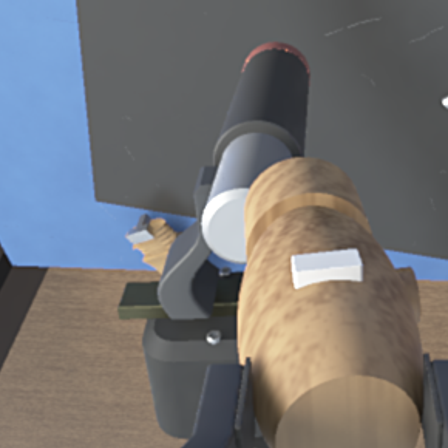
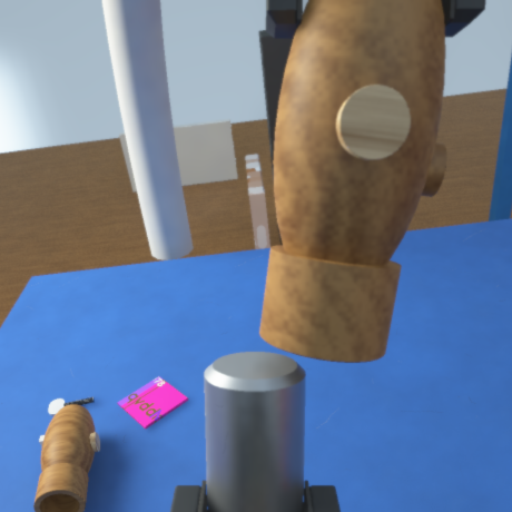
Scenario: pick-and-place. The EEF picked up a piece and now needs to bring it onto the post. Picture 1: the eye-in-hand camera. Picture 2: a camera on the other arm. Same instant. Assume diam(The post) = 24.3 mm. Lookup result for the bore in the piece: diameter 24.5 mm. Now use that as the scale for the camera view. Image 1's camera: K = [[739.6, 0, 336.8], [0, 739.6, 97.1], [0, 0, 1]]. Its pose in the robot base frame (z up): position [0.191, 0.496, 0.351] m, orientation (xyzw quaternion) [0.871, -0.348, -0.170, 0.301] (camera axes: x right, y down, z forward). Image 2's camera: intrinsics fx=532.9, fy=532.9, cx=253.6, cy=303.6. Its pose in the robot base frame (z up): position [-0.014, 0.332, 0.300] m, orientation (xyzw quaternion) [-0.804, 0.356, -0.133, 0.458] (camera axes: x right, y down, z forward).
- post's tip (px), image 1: x=244, y=230
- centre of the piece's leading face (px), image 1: x=302, y=209
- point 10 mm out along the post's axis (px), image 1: x=240, y=249
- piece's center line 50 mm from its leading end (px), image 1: x=324, y=320
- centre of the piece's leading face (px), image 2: x=321, y=341
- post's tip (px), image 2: x=254, y=364
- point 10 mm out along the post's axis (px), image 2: x=254, y=323
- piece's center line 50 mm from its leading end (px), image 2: x=354, y=135
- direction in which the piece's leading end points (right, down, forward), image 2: [-0.12, 0.97, 0.21]
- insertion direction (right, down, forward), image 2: [0.00, 0.98, 0.21]
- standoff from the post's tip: 3.3 mm
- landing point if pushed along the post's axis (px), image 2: x=321, y=354
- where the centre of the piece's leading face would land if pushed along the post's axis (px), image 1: x=302, y=204
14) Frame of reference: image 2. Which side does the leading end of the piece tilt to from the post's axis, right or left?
left
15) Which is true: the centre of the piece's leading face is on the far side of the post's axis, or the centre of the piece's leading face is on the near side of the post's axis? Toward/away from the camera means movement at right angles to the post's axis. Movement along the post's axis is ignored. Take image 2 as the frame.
far side
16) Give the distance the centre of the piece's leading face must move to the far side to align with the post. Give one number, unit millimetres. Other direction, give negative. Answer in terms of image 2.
-8.9
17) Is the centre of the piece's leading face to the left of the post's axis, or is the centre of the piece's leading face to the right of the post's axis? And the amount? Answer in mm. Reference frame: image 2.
right, 16.2 mm
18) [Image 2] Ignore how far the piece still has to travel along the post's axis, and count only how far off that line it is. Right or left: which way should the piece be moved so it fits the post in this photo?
left
